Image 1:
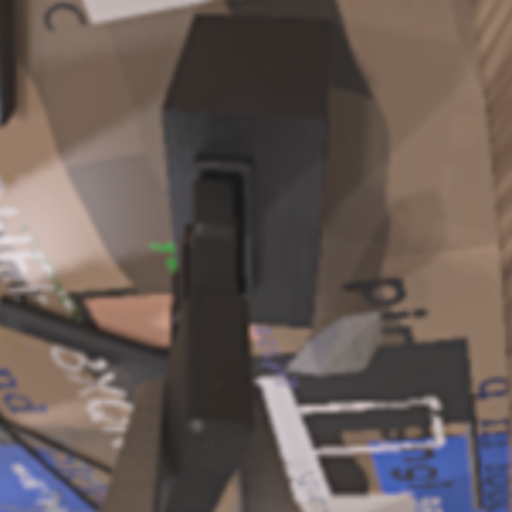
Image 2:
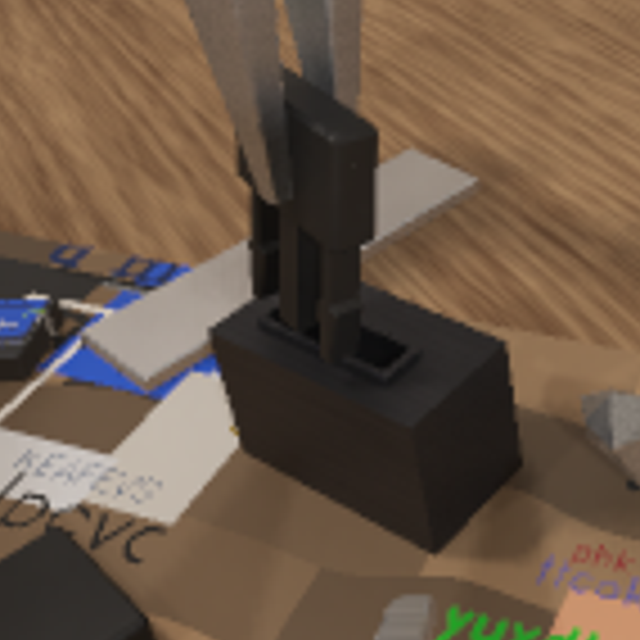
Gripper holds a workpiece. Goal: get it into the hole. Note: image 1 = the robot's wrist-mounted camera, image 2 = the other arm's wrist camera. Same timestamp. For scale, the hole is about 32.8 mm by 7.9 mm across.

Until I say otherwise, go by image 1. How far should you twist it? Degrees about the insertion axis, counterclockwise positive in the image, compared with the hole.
+13
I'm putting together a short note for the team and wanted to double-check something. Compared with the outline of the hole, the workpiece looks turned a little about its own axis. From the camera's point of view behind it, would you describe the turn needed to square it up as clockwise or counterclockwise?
Counterclockwise
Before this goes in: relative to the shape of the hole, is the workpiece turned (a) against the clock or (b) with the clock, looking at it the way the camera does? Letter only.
b
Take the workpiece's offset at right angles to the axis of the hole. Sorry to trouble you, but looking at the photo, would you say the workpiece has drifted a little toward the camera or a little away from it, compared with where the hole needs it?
toward
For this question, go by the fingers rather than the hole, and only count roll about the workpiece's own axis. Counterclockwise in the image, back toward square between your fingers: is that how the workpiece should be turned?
Yes
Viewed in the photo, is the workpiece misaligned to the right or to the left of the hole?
Left
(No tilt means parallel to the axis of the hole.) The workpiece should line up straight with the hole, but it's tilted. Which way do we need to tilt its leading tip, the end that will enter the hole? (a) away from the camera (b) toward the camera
a
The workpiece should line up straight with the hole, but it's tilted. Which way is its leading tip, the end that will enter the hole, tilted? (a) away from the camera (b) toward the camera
b
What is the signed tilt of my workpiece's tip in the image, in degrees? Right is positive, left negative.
-10°
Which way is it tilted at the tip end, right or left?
left
